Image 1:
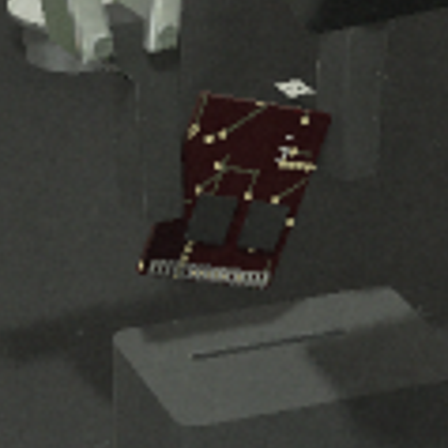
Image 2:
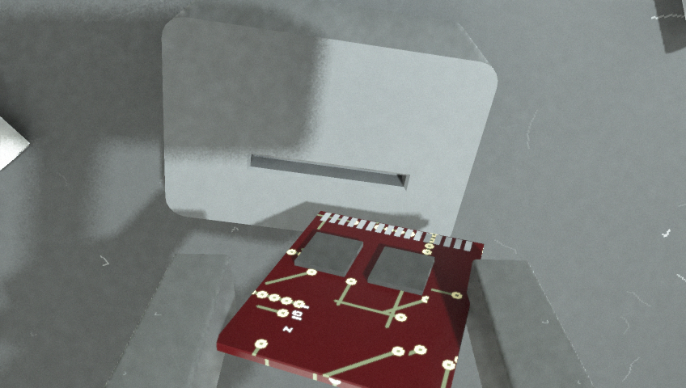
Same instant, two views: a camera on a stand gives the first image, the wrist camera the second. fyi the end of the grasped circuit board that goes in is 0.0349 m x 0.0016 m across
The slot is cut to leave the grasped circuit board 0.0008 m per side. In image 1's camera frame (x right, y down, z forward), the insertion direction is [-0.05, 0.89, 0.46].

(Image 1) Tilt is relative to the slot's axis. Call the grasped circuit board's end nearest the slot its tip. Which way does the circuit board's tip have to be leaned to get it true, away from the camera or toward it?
Away
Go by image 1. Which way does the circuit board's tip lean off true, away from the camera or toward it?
Toward
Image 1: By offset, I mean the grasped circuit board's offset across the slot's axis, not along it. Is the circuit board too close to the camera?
Yes.
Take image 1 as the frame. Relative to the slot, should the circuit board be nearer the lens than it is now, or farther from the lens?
Farther
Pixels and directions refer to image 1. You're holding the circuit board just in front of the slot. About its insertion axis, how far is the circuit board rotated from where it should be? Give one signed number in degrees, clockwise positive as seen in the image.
-8°
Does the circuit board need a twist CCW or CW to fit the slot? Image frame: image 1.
It needs an 8° twist CW.
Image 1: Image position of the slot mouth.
(269, 342)
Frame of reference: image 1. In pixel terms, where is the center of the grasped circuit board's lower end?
(202, 280)
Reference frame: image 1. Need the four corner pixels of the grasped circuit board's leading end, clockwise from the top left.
(135, 271), (264, 286), (268, 289), (138, 274)
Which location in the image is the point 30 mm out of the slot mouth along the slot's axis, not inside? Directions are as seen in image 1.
(270, 223)
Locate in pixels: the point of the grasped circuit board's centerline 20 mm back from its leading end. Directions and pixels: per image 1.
(232, 200)
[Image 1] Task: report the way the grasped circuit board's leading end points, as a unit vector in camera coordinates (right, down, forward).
[-0.36, 0.88, 0.30]
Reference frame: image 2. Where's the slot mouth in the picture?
(328, 172)
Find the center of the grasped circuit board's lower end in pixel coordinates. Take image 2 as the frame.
(398, 229)
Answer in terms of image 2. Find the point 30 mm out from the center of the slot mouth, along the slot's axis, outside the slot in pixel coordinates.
(323, 250)
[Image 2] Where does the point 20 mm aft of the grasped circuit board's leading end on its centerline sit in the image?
(370, 283)
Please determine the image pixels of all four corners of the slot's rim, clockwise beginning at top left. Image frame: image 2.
(250, 155), (406, 176), (404, 188), (249, 167)
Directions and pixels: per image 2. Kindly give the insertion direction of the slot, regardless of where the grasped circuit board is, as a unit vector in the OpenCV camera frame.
[0.01, -0.51, 0.86]
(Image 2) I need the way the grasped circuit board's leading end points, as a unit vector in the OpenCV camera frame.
[0.34, -0.43, 0.84]
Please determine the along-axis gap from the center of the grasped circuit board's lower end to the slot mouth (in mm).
18
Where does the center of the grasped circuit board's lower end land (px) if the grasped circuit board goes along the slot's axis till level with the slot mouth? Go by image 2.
(392, 186)
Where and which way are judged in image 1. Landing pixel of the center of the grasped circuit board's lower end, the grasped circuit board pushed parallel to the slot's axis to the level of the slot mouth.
(202, 350)
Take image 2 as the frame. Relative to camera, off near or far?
Far
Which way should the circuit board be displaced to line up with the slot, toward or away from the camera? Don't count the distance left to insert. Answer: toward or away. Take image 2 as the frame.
toward
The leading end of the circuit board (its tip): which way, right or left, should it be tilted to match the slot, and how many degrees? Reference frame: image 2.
Left, 19°
